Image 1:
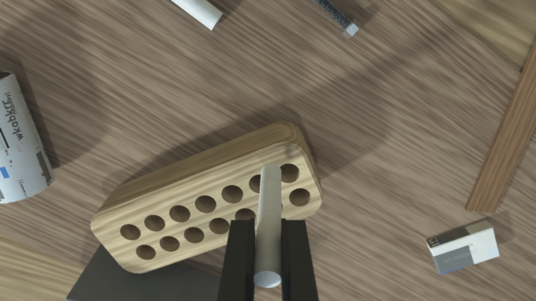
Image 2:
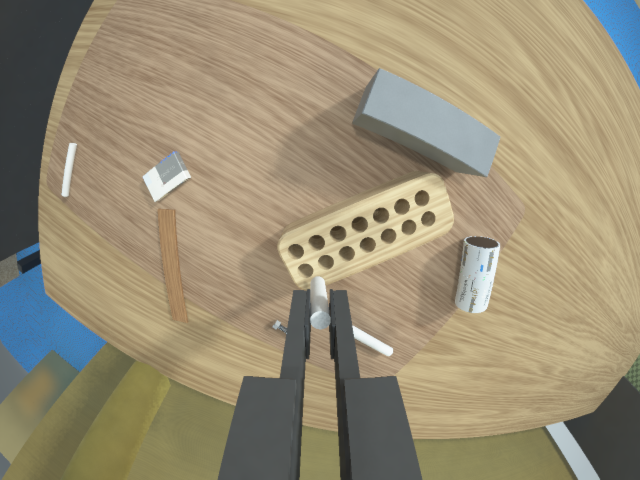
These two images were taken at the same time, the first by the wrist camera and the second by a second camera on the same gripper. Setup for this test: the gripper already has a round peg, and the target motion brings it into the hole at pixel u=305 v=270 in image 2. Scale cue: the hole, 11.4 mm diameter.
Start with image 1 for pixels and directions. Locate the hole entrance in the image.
(288, 173)
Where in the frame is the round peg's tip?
(271, 171)
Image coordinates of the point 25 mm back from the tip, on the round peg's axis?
(269, 210)
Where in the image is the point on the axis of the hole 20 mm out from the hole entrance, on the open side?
(290, 195)
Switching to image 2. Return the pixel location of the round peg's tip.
(317, 283)
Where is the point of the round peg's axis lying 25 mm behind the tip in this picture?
(318, 296)
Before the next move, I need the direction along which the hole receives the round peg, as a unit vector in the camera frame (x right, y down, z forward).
[-0.01, -0.31, 0.95]
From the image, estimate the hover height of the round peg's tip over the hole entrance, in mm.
8.1 mm
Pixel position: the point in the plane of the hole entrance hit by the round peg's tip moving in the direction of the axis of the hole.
(317, 277)
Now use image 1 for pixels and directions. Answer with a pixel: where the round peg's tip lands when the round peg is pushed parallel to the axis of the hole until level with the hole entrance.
(271, 163)
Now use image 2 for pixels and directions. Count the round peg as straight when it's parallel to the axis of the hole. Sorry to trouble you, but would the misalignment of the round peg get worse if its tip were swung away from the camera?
Yes
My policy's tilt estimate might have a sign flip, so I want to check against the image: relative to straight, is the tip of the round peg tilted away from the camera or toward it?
The tip is tilted away from the camera.
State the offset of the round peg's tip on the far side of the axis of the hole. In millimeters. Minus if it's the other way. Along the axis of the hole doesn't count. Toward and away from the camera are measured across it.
5.1
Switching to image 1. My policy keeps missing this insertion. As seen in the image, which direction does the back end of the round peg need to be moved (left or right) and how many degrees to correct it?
Right, 2 degrees
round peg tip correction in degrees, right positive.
-2
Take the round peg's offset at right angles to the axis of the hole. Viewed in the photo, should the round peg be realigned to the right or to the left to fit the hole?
Right
